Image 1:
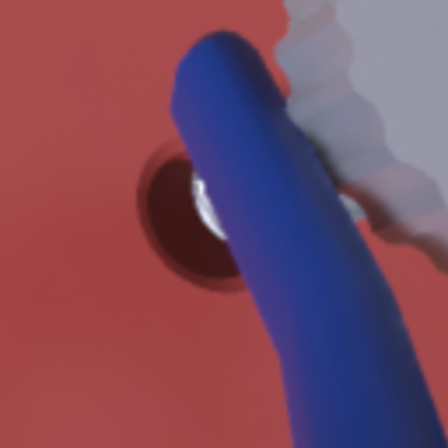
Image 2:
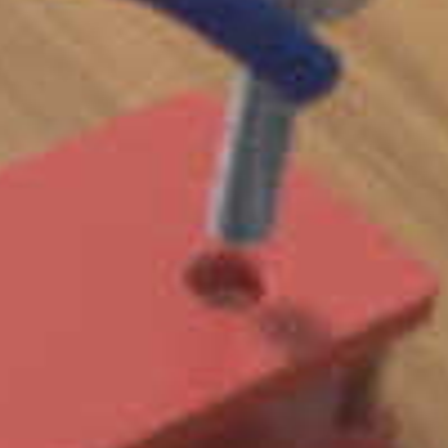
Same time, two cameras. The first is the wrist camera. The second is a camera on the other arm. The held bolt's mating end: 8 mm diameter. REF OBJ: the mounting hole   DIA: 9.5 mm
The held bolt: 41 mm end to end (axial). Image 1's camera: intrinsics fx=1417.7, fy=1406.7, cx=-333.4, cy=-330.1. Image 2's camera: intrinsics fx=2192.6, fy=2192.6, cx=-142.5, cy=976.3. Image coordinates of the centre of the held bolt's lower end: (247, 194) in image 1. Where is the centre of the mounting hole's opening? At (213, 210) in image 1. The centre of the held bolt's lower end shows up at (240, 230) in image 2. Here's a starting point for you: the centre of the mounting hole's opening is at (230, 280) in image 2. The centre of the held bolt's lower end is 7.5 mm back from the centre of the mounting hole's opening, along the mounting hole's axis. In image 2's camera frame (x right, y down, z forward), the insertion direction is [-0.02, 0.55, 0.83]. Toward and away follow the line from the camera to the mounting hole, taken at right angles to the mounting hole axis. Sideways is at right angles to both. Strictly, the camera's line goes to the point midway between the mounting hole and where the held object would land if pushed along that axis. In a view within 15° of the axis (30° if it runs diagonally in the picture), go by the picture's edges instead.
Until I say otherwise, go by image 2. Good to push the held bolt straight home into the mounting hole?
Yes. It's lined up and straight, so slide it straight in.
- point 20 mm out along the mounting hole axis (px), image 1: (313, 162)
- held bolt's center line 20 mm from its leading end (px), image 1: (360, 139)
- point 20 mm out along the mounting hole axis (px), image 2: (258, 141)
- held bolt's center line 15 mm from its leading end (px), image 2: (262, 122)
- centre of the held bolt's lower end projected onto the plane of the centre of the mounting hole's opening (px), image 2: (230, 280)
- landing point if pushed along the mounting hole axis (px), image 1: (213, 210)

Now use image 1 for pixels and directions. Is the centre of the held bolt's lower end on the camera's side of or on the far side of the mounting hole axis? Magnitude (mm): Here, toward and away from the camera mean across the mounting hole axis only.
0.0 mm
